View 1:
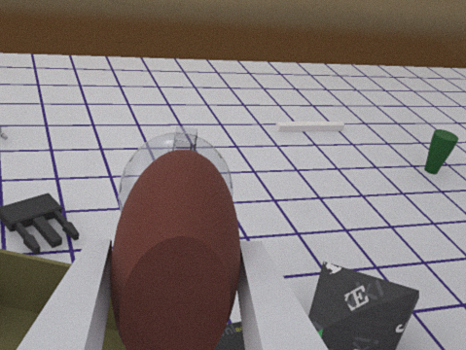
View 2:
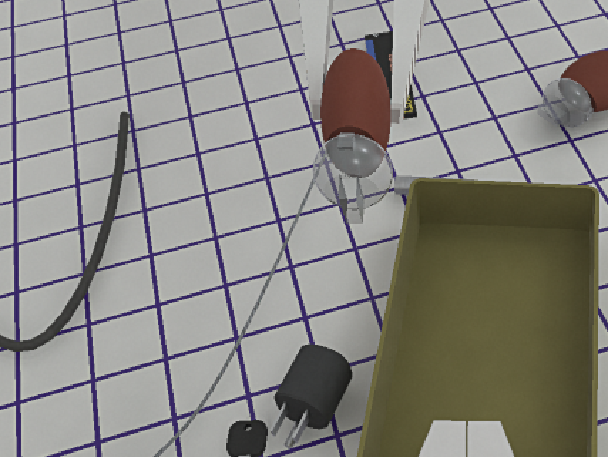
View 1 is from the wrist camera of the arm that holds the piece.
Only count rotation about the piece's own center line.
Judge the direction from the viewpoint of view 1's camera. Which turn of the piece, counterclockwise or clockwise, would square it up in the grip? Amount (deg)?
8.0 degrees counterclockwise
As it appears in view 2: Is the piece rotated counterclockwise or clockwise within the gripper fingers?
Counterclockwise
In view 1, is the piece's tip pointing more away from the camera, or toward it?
Away
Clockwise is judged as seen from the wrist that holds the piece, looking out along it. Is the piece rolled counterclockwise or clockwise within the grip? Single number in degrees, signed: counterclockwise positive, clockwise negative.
-8.0
